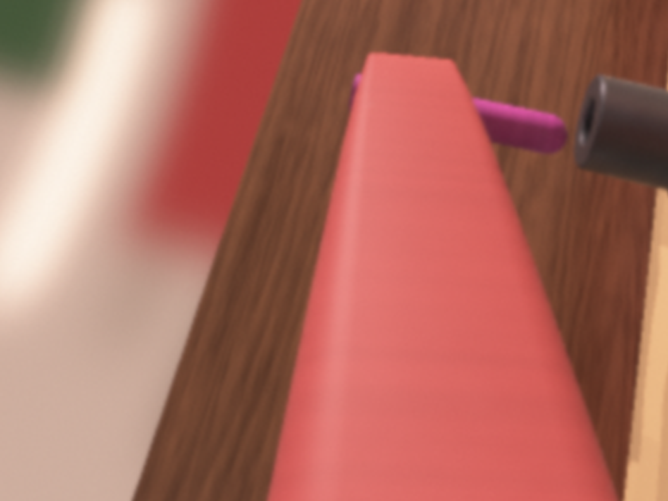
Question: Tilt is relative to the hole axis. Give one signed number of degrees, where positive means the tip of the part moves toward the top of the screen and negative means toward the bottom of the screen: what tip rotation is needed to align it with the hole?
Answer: -2
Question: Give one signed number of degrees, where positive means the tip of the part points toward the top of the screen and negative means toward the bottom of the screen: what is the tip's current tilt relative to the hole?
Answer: 2
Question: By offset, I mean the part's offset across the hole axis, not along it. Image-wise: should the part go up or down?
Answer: Up
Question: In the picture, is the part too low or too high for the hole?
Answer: It's too low in the picture.
